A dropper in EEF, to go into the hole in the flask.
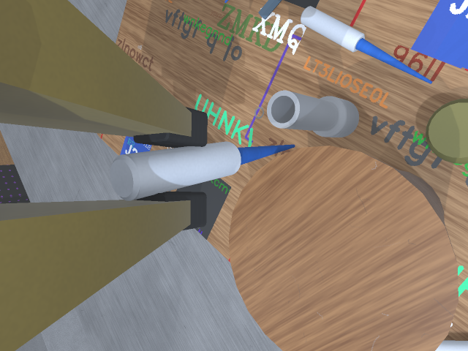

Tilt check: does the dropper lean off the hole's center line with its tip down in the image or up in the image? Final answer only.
Up

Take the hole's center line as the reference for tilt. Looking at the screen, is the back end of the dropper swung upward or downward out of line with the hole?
downward

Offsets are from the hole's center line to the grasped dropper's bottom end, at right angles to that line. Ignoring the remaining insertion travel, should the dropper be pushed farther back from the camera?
Yes.

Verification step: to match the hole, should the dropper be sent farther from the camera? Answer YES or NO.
YES
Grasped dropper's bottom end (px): (293, 145)
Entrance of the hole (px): (282, 109)
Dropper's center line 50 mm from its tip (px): (217, 160)
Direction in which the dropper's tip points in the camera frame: [0.60, -0.16, 0.78]
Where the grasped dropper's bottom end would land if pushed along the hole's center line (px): (298, 145)
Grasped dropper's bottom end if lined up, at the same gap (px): (277, 108)
